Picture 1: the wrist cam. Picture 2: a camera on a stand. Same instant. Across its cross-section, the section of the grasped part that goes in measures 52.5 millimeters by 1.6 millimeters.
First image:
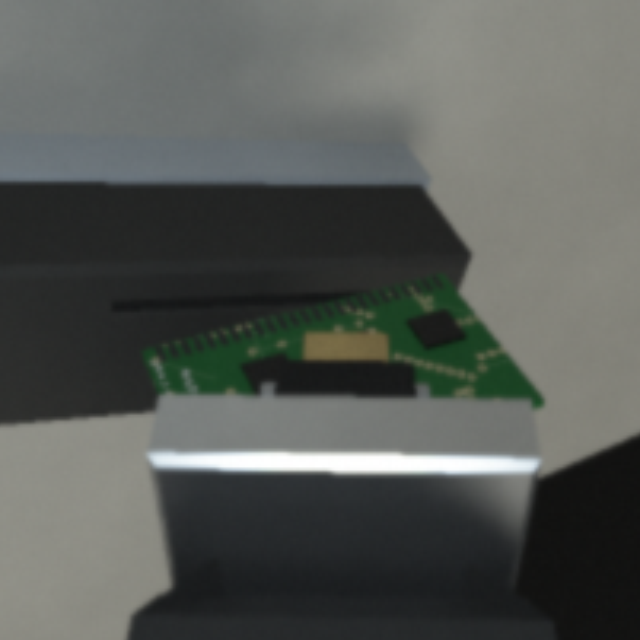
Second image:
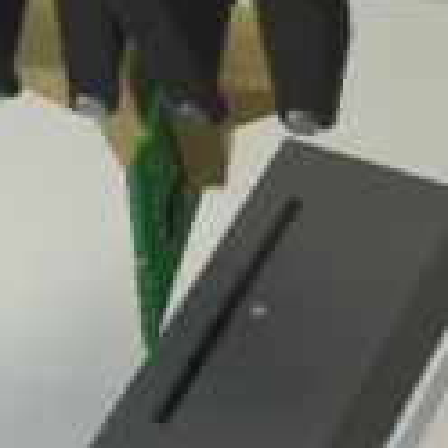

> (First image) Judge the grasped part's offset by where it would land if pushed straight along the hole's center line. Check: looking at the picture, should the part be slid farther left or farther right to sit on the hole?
Farther left
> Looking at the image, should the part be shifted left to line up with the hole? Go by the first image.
Yes
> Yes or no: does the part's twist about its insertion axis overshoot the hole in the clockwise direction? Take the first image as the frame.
No
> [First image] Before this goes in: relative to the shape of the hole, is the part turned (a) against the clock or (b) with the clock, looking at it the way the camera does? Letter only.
a
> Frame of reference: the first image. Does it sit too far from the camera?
No.
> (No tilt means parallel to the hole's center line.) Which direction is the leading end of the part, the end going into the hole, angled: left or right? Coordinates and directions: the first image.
left
